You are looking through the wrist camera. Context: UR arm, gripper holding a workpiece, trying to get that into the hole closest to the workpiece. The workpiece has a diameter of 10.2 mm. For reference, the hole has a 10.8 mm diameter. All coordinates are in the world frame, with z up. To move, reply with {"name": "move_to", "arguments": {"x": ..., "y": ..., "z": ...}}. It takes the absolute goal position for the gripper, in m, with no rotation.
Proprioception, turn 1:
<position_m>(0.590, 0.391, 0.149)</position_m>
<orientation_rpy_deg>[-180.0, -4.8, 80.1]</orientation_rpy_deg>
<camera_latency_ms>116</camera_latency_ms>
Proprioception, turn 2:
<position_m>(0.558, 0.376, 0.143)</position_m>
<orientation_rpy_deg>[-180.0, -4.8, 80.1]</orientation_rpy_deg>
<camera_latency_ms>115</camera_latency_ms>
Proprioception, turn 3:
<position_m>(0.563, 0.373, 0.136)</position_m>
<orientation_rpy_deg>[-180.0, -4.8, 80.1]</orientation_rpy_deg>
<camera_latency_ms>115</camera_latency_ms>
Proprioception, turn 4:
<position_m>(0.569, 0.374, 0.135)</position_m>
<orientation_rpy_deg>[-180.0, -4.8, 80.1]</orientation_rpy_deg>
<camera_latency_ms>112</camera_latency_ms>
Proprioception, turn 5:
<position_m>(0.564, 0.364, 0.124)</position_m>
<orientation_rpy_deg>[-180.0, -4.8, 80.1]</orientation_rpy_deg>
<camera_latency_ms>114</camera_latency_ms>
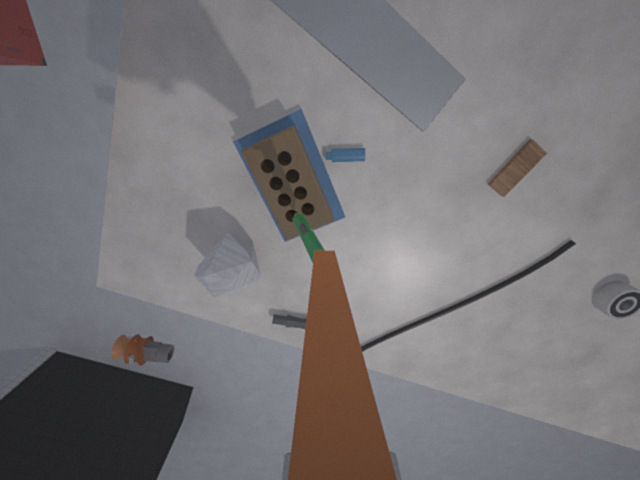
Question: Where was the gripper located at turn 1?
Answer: (0.590, 0.391, 0.149)
